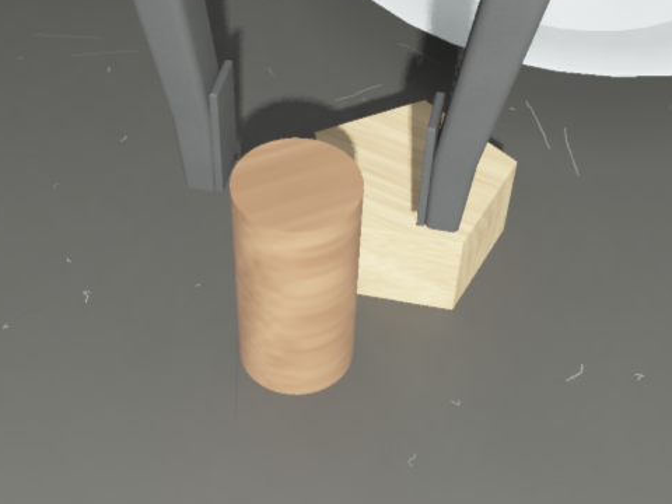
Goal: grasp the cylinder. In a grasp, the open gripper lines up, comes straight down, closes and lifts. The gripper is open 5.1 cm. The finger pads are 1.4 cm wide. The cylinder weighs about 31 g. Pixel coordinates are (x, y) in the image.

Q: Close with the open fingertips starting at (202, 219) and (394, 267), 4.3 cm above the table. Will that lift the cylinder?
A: Yes
